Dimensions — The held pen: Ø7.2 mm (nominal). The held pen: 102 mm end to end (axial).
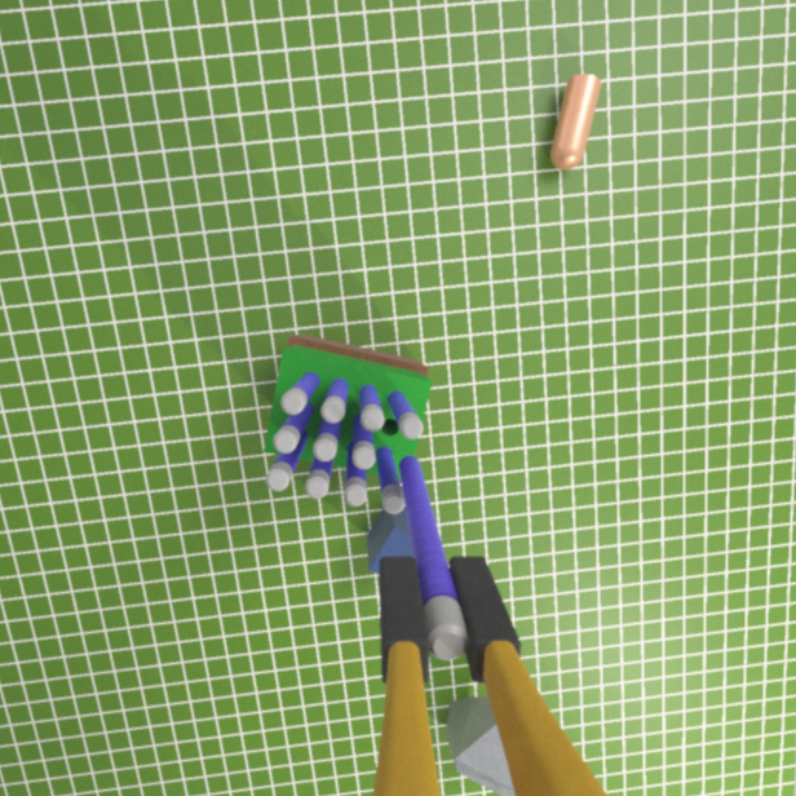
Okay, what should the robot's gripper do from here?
Swing the held pen's back end 4° up in the image, pivoting on its leading end. Shift the held pen 3.9 mm left and 3.1 mm up in the image. Then push it straight in.
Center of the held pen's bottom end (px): [407, 455]
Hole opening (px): [390, 427]
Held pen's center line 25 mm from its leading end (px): [412, 480]
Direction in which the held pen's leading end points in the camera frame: [-0.03, -0.24, 0.97]

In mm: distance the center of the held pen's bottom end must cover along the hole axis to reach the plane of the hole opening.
Unclear when looking along the axis: probably 25 to 48 mm. A look from the side would help.
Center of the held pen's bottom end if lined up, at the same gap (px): [396, 446]
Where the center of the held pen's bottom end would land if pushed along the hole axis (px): [399, 434]
